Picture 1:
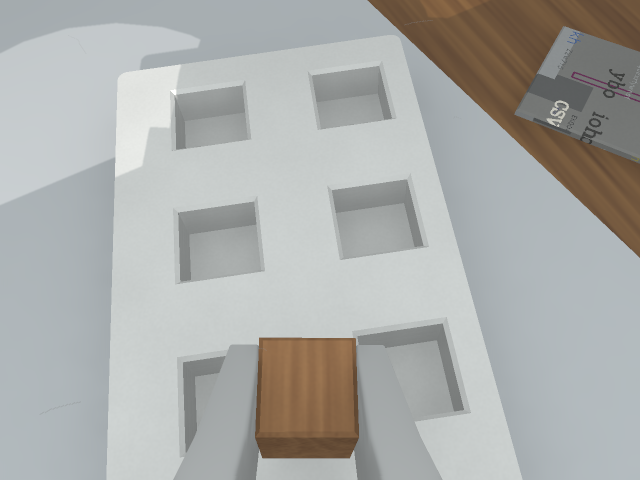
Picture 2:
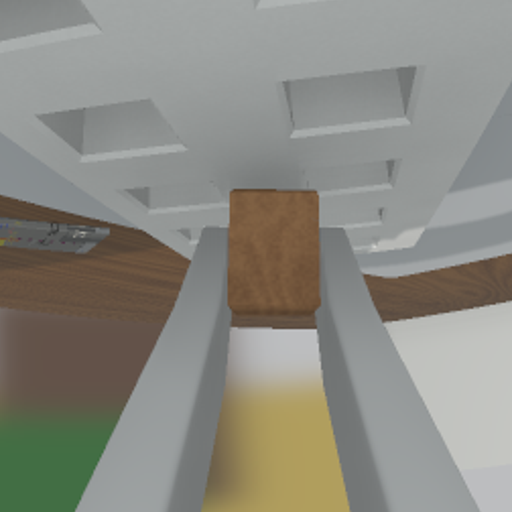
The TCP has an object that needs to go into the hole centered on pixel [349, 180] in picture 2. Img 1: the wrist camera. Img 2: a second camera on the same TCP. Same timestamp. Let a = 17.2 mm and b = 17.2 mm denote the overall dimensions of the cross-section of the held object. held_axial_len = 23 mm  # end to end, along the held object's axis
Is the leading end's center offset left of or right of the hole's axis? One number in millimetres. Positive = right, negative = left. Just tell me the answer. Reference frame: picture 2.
-16.7
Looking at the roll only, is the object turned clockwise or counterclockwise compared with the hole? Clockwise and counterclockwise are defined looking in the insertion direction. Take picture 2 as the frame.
Clockwise
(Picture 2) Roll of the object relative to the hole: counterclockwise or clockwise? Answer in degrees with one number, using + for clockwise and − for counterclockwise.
7.5
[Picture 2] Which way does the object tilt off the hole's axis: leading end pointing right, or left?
Right
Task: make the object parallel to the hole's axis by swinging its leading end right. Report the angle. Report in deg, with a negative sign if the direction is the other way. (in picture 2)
-4.6
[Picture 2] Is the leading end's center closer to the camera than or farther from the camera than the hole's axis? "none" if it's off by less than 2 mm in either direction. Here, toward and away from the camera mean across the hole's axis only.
Closer
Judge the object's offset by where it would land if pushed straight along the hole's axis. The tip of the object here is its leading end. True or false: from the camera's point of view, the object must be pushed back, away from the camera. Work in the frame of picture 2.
True
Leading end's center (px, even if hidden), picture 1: (306, 414)
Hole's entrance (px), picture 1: (227, 397)
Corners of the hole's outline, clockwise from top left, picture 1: (181, 360), (268, 347), (277, 437), (184, 451)
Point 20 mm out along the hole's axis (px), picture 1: (208, 371)
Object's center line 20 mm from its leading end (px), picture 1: (307, 389)
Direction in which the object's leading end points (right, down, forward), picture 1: [-0.03, 0.47, 0.88]
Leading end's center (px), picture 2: (273, 200)
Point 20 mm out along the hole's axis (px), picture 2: (360, 269)
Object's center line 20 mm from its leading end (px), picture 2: (273, 295)
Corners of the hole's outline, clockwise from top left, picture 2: (303, 171), (397, 160), (390, 187), (308, 197)
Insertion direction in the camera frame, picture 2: [-0.08, -0.92, 0.38]
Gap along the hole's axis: 4.6 mm
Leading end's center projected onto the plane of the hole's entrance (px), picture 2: (272, 179)
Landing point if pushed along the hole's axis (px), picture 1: (308, 419)
